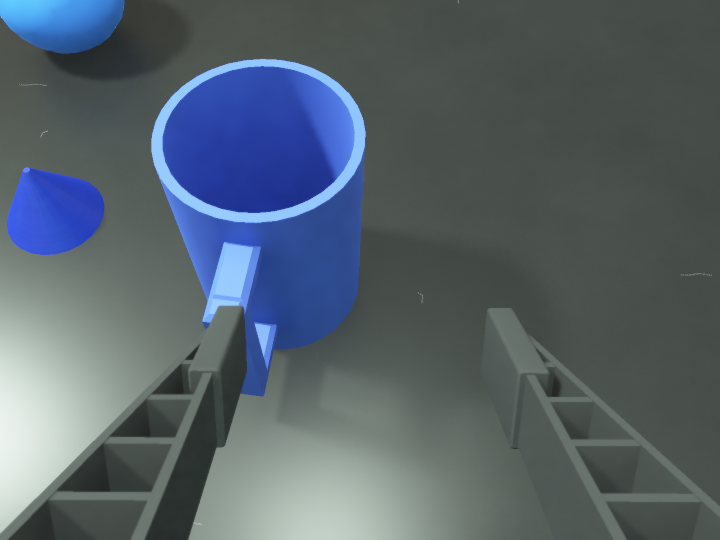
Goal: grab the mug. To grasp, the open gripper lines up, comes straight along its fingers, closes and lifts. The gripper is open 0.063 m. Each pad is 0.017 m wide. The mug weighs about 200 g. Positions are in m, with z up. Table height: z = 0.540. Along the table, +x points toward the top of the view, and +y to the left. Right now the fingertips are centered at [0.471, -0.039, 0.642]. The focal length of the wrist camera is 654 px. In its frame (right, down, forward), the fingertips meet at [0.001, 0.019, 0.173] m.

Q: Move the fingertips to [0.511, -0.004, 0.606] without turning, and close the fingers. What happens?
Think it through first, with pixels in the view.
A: Open fingertips: [166, 270] and [351, 272]
Their height above the table: 0.066 m
Way in: clear.
The fingers overlap it by 0.033 m from their tips.
Width at the pads: 0.023 m
Once gripped, the pads press on it head-on.
Weight: about 200 g
Center of mass: [271, 240]
The pads can hold that.
Answer: It's held firmly, and lifts cleanly.
